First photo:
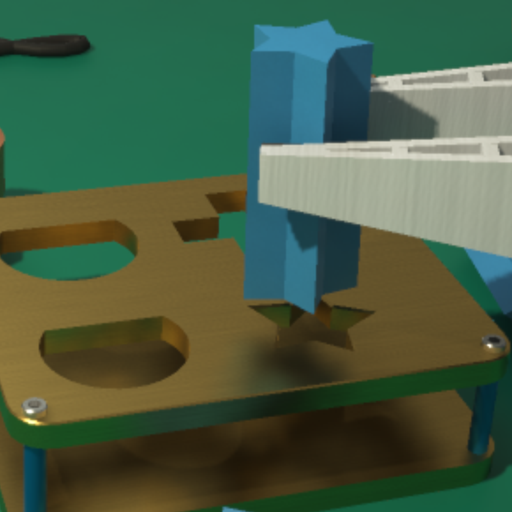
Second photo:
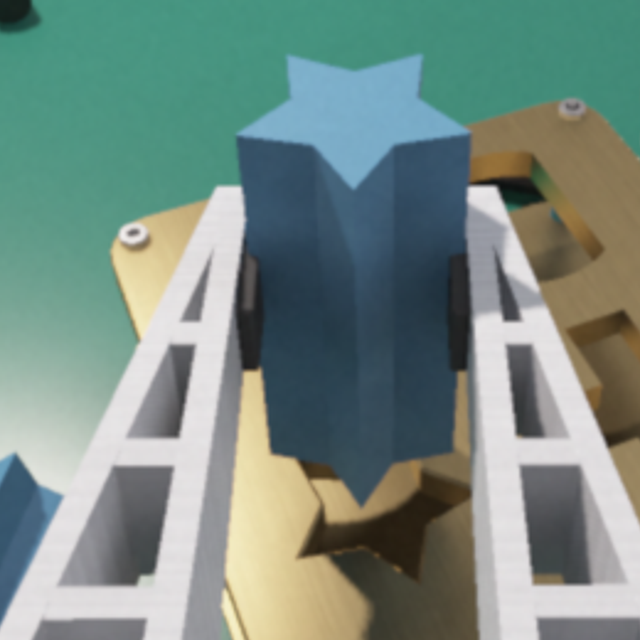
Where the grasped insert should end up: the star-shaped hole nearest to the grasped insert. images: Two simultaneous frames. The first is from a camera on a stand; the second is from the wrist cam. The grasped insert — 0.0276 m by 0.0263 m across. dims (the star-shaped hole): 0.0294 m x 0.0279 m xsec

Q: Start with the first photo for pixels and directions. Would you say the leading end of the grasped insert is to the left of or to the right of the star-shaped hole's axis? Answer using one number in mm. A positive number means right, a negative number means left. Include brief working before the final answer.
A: Leading end at [295, 283], star-shaped hole at [313, 319]
Gap along the axis ≈ 10.9 mm
Pushed straight in, it lands at [291, 323]
Its miss has a component of 20.8 px left
Scale that way ≈ 4.19 px/mm
Offset = 20.8 / 4.19 = 5.0 mm
=> -5.0
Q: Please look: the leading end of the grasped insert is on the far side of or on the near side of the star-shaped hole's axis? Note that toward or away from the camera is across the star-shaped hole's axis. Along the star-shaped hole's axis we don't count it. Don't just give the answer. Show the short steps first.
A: The first photo: leading end at [295, 283], star-shaped hole at [313, 319]
The second photo: leading end at [361, 430], star-shaped hole at [378, 498]
Let g be the gap along the axis, d the offset away from the first photo's camera, and s the offset to the right in the first photo
s ≈ -5.0 mm
In the first photo it looks 8.0 mm out along the axis: 0.85 g + 0.52 d = 8.0
In the second photo it looks -2.1 mm across the axis (right is positive): 1.0 d - 0.06 s = -2.1
Solving: g = 10.9 mm, d = -2.4 mm
=> near side
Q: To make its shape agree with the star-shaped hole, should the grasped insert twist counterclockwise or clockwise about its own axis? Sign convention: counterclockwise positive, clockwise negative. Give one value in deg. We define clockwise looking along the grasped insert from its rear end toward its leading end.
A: +22
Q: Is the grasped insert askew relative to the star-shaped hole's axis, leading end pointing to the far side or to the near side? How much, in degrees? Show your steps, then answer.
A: If it were straight, the grasped insert would be seen about 60° from end-on
It's seen about 61° from end-on
Its rear end leans 61 - 60 = 1° to the far side, so its leading end points to the near side
=> near side, 1°
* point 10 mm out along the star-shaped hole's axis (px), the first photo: [316, 283]
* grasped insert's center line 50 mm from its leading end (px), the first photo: [304, 85]
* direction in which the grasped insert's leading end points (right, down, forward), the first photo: [-0.02, 0.90, 0.43]
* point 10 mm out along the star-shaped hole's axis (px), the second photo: [376, 460]
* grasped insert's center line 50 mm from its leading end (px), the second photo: [355, 179]
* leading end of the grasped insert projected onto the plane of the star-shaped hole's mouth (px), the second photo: [364, 471]
